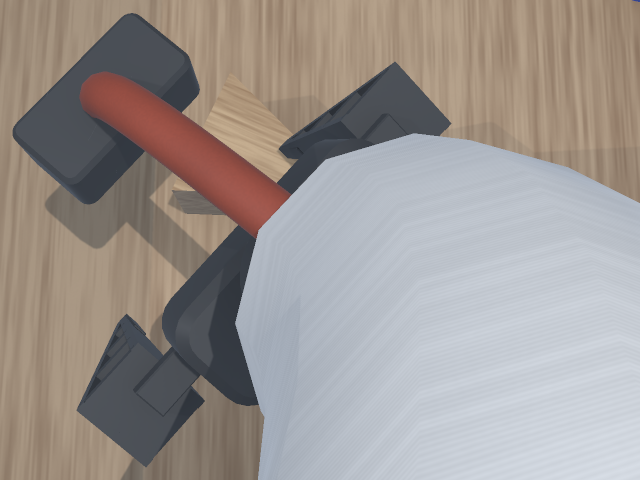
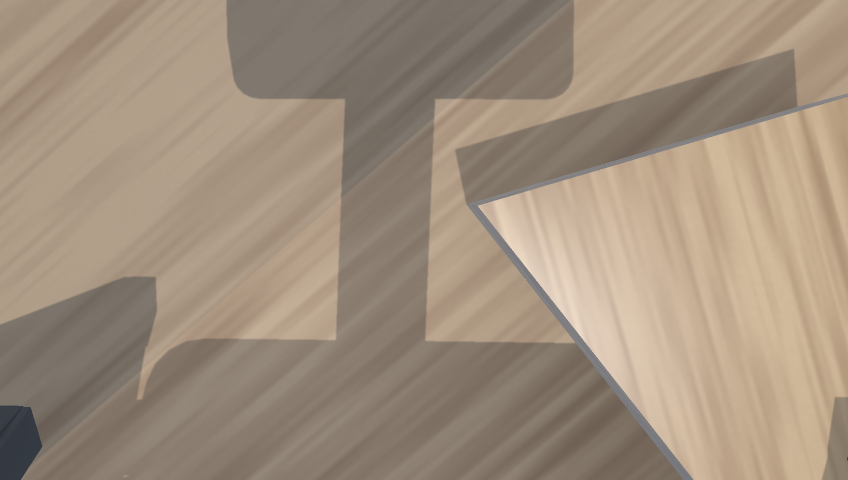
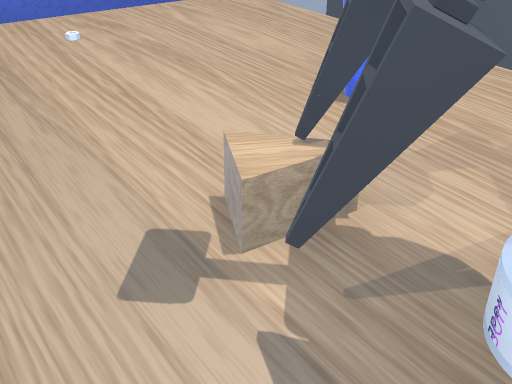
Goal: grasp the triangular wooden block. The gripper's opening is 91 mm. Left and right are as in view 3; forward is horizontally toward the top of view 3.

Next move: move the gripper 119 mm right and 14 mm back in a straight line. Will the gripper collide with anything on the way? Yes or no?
No
